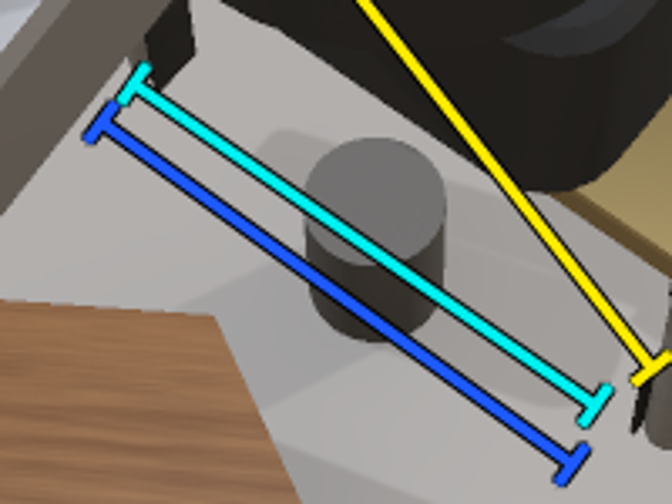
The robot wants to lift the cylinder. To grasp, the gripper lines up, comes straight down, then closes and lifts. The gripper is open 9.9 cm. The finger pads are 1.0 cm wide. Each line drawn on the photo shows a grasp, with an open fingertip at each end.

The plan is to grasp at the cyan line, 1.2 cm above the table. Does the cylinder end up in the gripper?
Yes.
